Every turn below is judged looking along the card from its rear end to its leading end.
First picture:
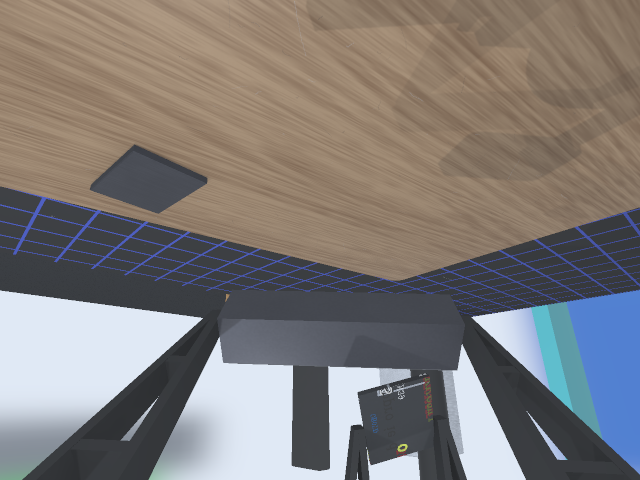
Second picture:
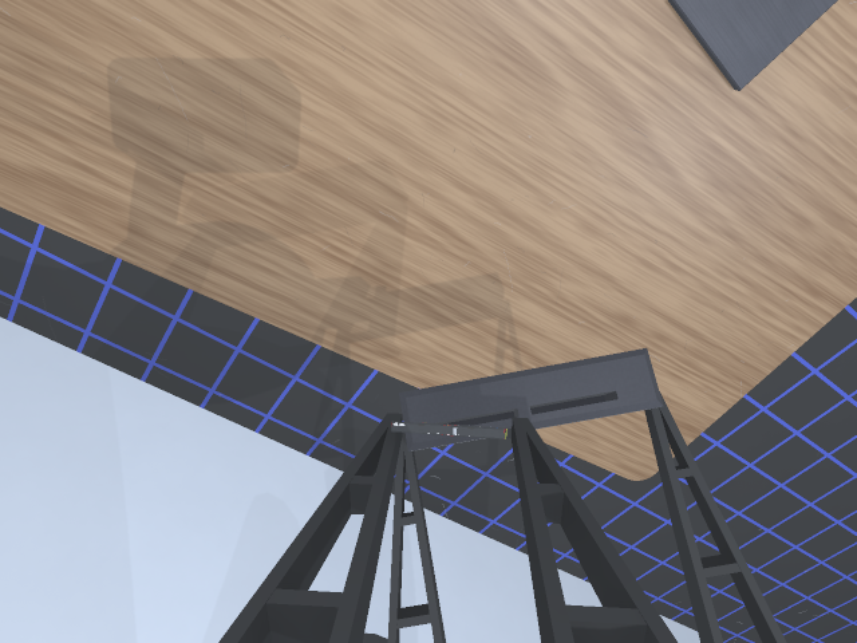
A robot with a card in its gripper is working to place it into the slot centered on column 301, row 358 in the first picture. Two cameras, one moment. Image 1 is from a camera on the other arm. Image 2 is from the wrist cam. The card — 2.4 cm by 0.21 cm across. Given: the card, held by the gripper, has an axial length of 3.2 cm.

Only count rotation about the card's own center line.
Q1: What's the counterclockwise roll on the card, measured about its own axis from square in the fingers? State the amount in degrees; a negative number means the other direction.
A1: -1.5
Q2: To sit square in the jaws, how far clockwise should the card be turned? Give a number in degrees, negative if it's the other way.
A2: -1.5
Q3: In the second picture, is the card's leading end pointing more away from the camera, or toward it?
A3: Away
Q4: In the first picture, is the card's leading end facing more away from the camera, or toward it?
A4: Toward
